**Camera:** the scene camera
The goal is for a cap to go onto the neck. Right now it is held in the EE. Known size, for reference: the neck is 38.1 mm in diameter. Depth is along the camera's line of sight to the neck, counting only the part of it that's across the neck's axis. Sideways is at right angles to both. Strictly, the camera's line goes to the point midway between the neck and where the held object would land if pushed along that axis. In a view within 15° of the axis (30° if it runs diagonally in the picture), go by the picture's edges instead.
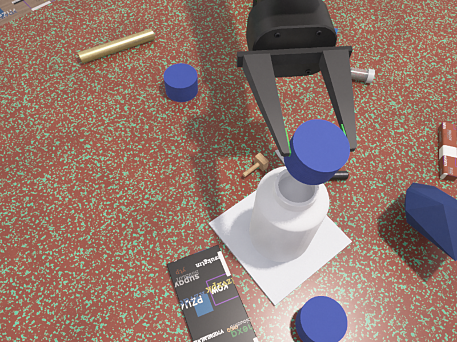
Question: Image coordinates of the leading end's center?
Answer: (310, 160)
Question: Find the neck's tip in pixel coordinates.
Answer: (296, 186)
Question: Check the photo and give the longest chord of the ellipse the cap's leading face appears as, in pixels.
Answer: 55 px
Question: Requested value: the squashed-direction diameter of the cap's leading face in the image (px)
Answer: 47 px
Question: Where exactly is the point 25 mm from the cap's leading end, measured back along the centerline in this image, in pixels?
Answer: (321, 145)
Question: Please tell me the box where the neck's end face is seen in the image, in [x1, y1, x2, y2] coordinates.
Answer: [275, 167, 318, 205]
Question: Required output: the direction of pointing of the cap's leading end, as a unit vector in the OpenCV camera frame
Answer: [-0.13, 0.38, 0.91]
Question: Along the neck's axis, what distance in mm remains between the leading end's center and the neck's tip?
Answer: 33.8 mm
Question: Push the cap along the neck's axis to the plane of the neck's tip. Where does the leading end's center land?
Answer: (301, 181)
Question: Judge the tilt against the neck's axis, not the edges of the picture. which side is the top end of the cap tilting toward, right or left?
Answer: right
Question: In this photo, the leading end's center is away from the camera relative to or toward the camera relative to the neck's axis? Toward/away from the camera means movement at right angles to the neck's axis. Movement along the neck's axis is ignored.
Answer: away
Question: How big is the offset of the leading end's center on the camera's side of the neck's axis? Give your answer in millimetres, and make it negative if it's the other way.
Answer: -6.1
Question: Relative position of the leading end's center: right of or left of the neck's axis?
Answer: right
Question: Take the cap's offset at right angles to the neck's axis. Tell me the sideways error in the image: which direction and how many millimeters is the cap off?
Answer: Right, 2.6 mm
